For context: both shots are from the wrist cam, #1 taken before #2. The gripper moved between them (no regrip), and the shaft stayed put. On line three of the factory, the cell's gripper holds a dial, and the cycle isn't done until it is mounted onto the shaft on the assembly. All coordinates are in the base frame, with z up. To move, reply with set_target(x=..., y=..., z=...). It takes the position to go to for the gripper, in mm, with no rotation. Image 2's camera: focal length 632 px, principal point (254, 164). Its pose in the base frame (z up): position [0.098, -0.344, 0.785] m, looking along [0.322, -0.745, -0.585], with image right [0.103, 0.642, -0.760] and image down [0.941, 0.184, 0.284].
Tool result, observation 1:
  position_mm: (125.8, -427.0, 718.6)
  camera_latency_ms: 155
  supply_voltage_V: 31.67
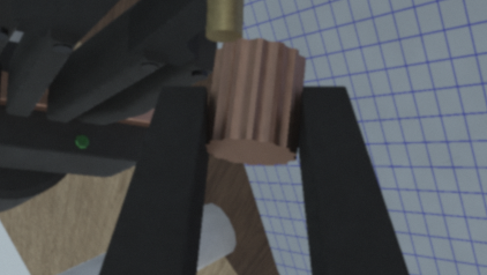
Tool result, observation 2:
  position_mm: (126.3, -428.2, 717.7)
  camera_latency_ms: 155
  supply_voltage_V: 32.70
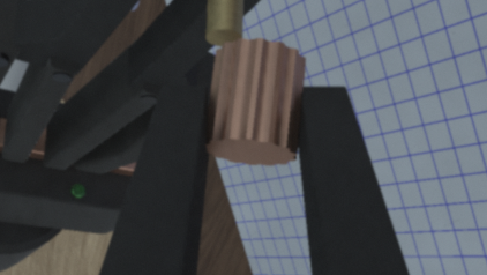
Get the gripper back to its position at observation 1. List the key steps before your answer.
Now at (126.3, -428.2, 717.7)
Move by (-0.5, 1.2, 0.9)
x: 126.3 - 0.5 = 125.8
y: -428.2 + 1.2 = -427.0
z: 717.7 + 0.9 = 718.6
Answer: set_target(x=125.8, y=-427.0, z=718.6)

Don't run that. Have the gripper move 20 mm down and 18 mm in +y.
set_target(x=126.3, y=-410.2, z=697.7)
